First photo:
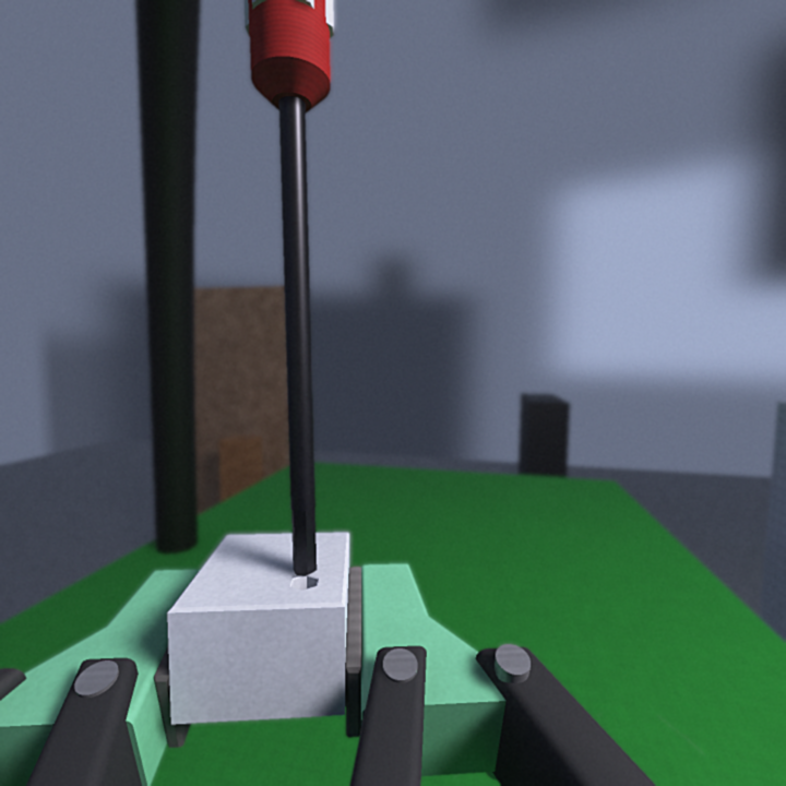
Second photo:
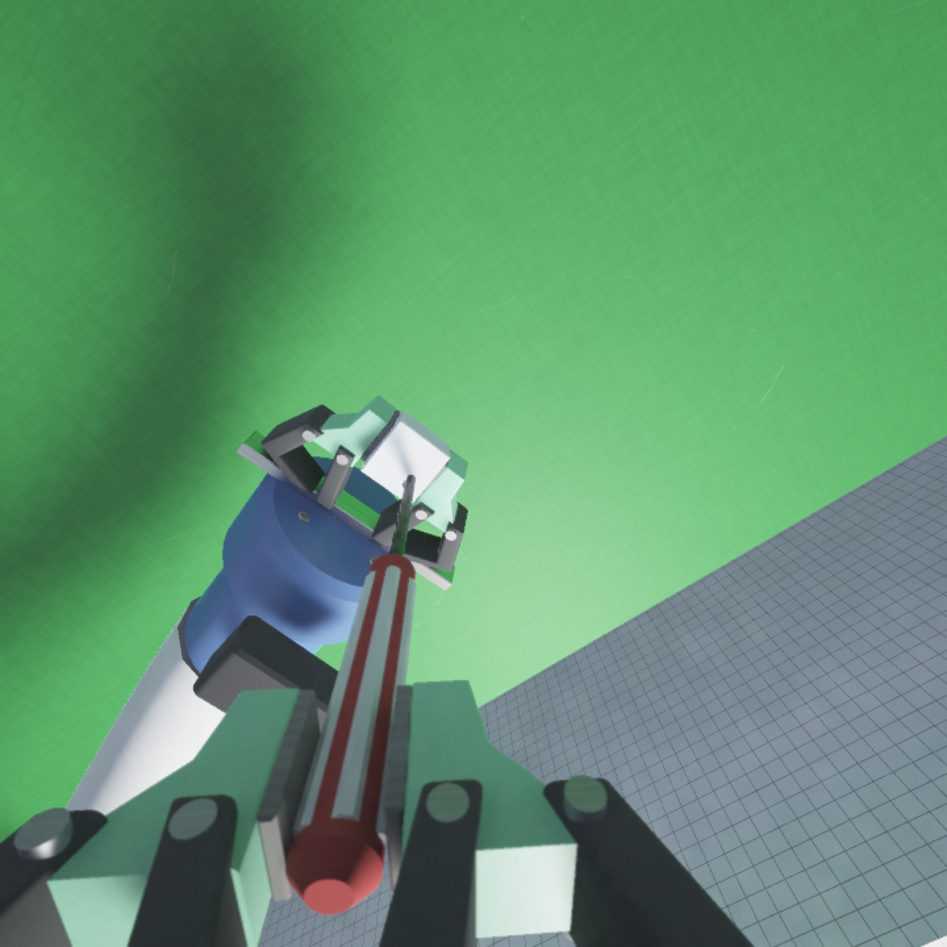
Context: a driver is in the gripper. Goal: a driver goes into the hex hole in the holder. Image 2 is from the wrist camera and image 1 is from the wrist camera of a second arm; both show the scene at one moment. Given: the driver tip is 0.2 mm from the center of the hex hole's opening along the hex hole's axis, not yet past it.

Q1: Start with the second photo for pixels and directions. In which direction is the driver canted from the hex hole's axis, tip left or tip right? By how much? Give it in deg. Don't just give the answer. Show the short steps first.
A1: Tip at (411, 478)
50 mm back along its center line: (400, 535)
If it were straight, that would be at (401, 540)
The difference has a component of 1.8 px left
At about 3.55 px/mm, that's 1.8 / 3.55 = 0.5 mm
Its tail end leans asin(0.5 / 50) = 1° that way, so its tip points right
Answer: 1° right

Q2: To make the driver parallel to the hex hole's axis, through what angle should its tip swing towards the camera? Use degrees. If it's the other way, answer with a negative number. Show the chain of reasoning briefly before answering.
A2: If it were straight, the driver would be seen about 21° from end-on
It's seen about 19° from end-on
Its tail end leans 21 - 19 = 2° closer to the camera, so its tip points farther from the camera
Answer: +2

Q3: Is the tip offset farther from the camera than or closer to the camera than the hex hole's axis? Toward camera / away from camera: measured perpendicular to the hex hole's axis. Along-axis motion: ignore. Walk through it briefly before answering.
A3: The second photo: tip at (411, 478), hex hole at (407, 485)
The first photo: tip at (305, 570), hex hole at (304, 582)
Let g be the gap along the axis, d the offset away from the second photo's camera, and s the offset to the right in the second photo
s ≈ 1.1 mm
In the second photo it looks -2.6 mm out along the axis: 0.37 g + 0.93 d - 0.01 s = -2.6
In the first photo it looks 1.6 mm out along the axis: 0.88 g - 0.44 d + 0.16 s = 1.6
Solving: g = 0.2 mm, d = -2.9 mm
Answer: Closer

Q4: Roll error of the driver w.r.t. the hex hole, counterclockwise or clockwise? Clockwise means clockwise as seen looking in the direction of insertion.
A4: Counterclockwise
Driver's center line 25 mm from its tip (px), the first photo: (300, 409)
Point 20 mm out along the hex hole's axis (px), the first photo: (303, 448)
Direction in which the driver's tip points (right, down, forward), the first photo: [0.01, 1.00, 0.06]
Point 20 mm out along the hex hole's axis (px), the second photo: (403, 506)
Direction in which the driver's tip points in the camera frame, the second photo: [-0.05, -0.31, 0.95]
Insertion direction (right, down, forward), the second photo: [-0.05, -0.34, 0.94]
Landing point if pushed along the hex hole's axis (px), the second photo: (411, 478)
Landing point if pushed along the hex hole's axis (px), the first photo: (305, 572)
